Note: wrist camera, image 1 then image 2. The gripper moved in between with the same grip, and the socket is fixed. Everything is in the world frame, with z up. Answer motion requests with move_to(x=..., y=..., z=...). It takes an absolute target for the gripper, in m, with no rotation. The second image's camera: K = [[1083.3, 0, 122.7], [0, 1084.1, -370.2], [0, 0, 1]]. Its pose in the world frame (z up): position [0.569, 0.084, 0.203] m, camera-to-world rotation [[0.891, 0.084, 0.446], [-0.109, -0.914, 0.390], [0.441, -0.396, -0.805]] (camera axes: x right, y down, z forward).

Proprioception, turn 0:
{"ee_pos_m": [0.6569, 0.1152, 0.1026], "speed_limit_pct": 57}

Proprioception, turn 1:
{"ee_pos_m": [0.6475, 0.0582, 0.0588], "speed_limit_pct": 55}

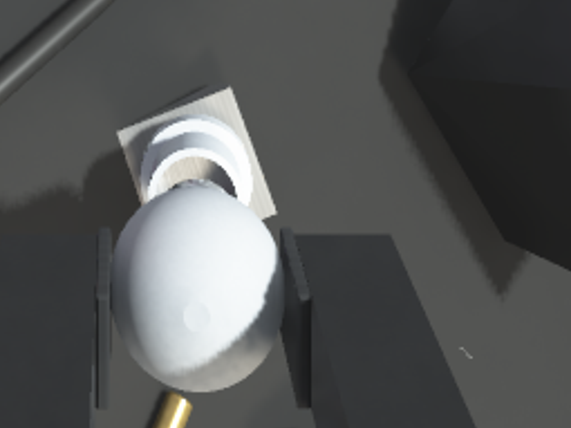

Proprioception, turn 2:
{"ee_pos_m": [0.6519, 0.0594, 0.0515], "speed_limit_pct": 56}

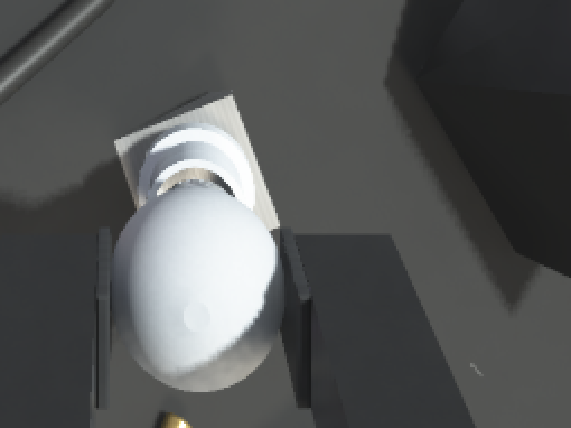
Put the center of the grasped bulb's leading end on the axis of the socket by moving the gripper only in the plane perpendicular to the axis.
move_to(x=0.6519, y=0.0593, z=0.0515)
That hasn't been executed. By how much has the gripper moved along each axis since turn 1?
[0.0044, 0.0012, -0.0073]
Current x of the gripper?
0.6519 m
